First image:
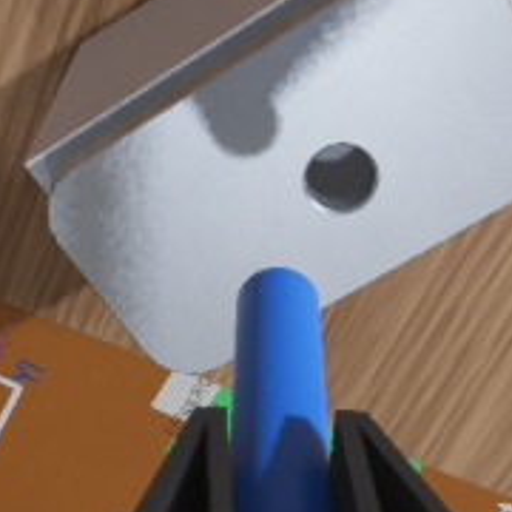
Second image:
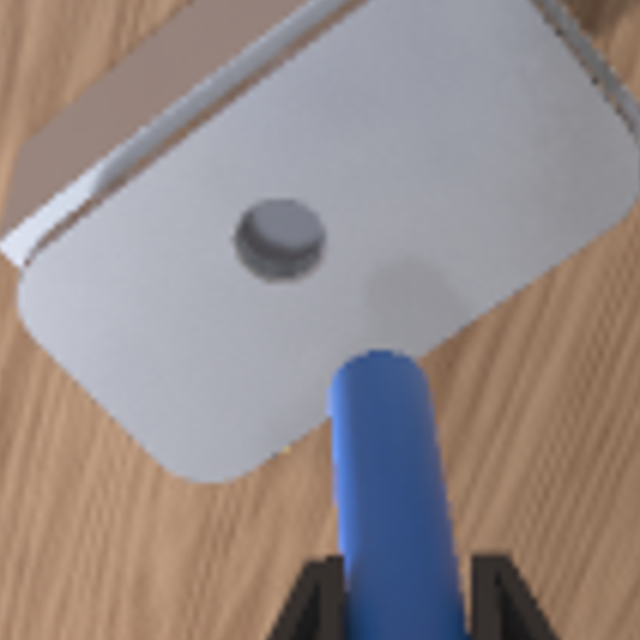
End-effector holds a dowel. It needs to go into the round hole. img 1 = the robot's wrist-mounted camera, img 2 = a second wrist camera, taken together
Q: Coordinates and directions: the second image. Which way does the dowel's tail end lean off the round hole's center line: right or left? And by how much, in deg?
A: Right, 2.9 degrees
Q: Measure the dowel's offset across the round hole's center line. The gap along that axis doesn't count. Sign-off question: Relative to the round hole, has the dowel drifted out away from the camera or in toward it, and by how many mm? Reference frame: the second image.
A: In toward the camera, 2.0 mm
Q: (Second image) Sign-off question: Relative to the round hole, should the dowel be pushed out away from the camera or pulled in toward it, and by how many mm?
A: Out away from the camera, 2.0 mm
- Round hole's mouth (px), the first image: (340, 179)
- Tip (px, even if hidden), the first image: (277, 299)
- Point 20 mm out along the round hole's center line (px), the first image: (352, 228)
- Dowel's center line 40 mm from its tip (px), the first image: (278, 459)
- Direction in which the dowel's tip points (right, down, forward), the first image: [0.01, -0.56, 0.83]
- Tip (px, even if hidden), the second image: (378, 388)
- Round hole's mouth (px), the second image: (281, 241)
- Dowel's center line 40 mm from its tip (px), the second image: (401, 586)
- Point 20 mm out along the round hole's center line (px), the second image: (275, 307)
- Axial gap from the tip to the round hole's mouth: 43.6 mm
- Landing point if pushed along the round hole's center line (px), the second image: (376, 232)
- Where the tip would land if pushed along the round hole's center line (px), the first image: (264, 180)
